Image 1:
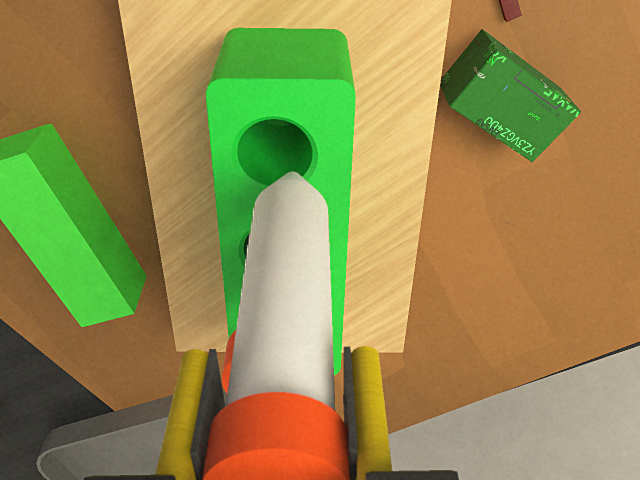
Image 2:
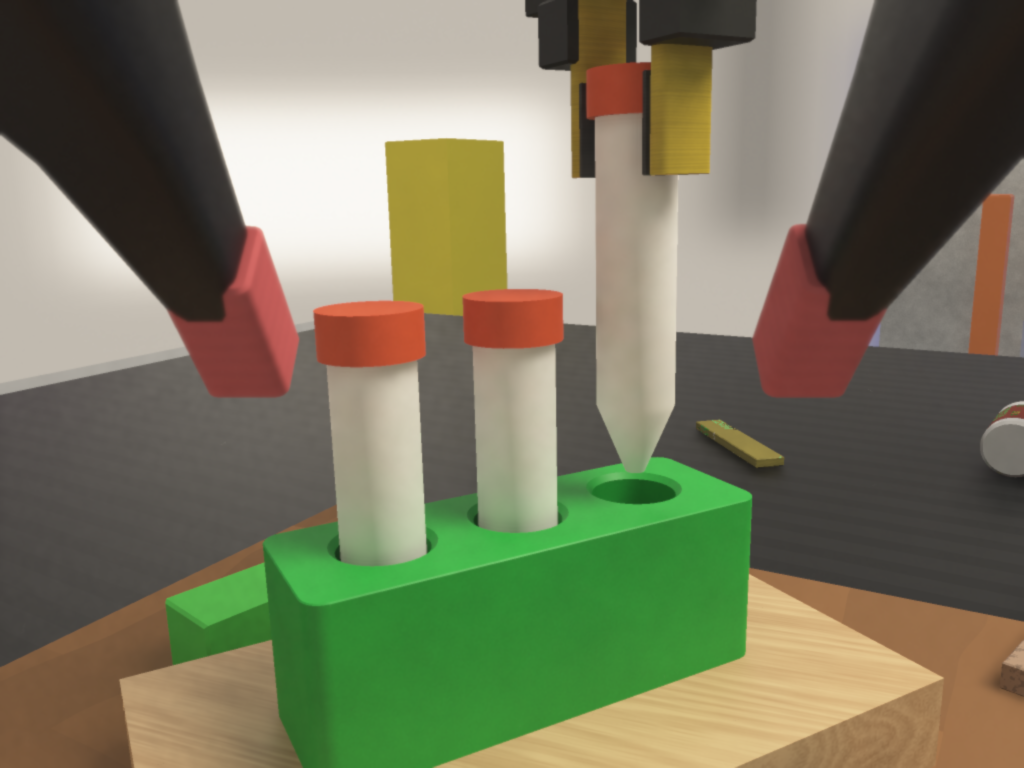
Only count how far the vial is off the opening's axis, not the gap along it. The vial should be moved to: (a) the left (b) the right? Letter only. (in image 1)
a

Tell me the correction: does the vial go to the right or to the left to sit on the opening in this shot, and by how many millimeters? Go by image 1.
To the left, 7.2 millimeters

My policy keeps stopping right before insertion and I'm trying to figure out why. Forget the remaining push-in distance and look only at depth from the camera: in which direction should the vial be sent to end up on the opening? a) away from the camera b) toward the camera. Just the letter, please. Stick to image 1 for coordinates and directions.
b

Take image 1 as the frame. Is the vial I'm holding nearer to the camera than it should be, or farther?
It's farther than it should be.

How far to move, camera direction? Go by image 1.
4.0 mm toward the camera.
